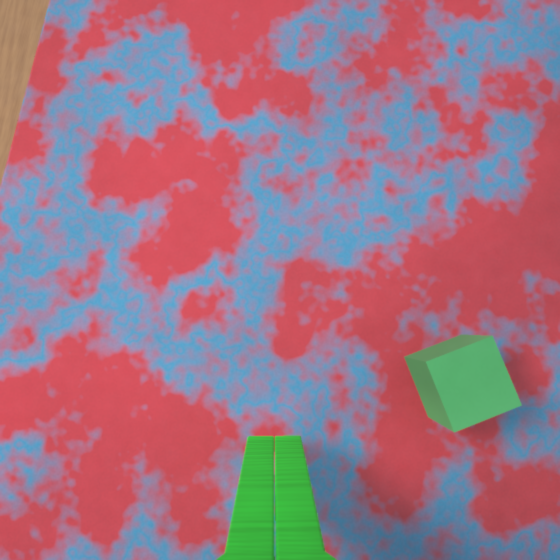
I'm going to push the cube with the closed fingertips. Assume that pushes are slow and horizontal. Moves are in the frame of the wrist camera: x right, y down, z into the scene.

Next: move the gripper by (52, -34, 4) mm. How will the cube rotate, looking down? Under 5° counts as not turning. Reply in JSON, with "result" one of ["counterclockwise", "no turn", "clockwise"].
{"result": "clockwise"}

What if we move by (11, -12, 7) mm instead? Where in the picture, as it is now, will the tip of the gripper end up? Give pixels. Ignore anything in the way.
(309, 419)

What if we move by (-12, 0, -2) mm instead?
(236, 470)

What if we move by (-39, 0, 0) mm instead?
(147, 467)
